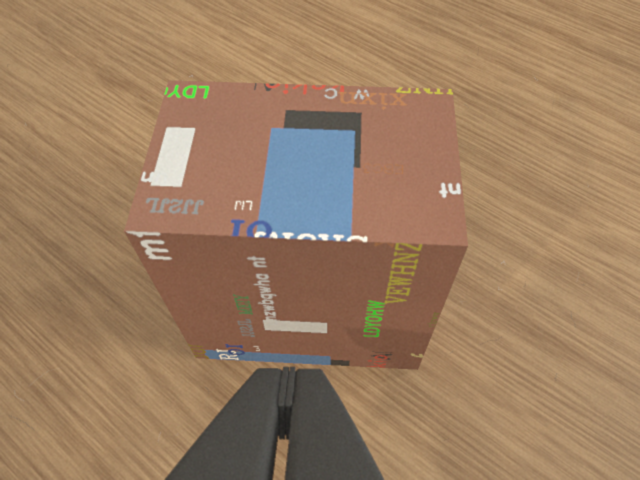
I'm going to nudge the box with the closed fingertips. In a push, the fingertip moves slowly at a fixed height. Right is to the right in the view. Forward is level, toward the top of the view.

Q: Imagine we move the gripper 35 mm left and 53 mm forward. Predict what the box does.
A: It slides, and turns clockwise by about 30° (seen from above).
